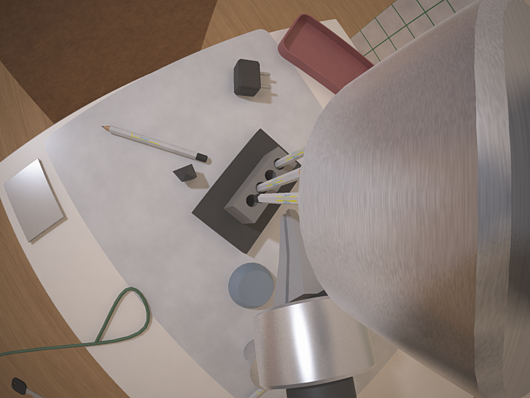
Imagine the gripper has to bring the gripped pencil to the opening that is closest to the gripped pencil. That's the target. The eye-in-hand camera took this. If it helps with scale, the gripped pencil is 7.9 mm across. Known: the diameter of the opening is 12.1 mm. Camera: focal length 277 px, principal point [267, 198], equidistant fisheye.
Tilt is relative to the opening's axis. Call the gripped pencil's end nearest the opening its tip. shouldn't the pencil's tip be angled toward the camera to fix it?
yes
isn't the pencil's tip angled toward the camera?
no
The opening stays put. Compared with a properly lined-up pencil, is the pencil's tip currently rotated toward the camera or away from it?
The tip is rotated 5° away from the camera.
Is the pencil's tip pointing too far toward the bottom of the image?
No
